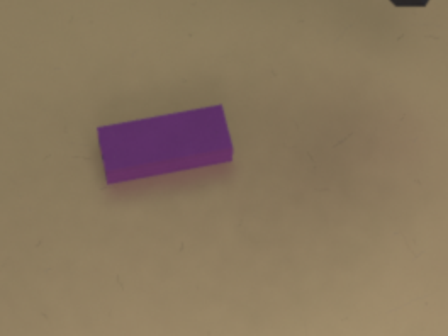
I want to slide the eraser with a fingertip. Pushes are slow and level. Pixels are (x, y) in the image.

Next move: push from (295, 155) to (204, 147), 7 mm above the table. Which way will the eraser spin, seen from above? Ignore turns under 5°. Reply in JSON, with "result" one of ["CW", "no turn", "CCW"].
{"result": "no turn"}

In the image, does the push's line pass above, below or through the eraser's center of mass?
Through it

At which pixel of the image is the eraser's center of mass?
(164, 144)

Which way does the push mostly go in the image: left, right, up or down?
left
